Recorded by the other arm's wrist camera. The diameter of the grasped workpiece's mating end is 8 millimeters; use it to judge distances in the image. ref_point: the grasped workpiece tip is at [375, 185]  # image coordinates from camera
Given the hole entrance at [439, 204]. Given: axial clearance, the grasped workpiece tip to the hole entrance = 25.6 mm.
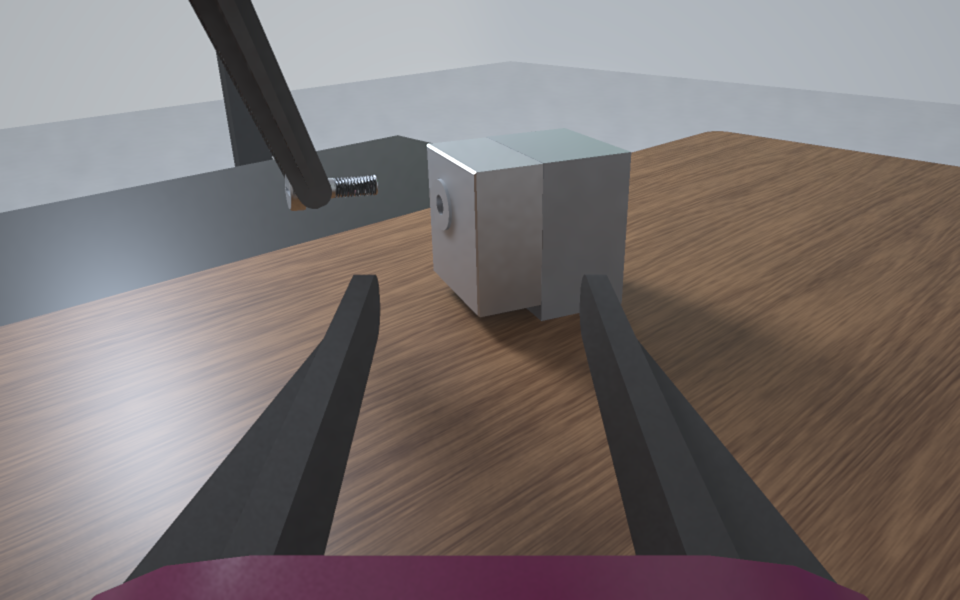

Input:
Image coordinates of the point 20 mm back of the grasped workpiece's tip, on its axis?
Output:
[324, 188]
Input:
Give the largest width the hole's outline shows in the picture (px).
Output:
21 px
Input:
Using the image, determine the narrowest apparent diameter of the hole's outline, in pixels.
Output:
6 px
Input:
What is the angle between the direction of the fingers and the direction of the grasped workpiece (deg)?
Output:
68.3°
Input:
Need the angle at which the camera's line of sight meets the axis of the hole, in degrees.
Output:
71.7°
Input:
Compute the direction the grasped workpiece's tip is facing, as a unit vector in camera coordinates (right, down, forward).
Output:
[0.92, -0.12, 0.36]
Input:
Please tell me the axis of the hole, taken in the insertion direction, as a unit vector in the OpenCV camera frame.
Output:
[0.92, -0.18, 0.34]
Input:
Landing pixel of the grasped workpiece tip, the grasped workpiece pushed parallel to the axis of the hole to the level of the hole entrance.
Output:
[437, 177]
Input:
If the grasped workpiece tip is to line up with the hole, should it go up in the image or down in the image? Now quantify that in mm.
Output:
Down, 11.1 mm
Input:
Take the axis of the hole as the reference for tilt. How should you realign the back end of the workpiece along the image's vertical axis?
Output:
Tilt it down
